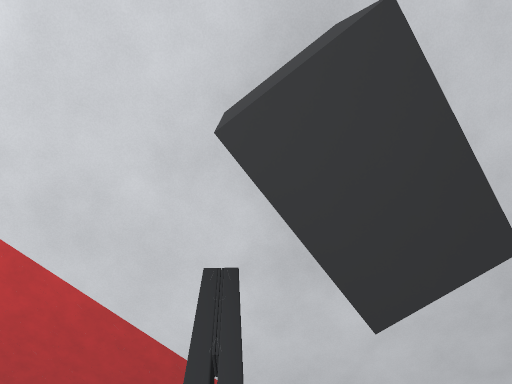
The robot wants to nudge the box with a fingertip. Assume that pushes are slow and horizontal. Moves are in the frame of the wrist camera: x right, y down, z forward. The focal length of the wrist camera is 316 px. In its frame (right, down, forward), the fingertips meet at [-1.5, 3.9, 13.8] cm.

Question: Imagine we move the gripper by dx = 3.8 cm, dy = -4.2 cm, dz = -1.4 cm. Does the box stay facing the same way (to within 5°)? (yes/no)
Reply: no

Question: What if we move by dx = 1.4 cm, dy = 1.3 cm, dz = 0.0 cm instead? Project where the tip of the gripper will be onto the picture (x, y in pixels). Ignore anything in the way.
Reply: [253, 309]
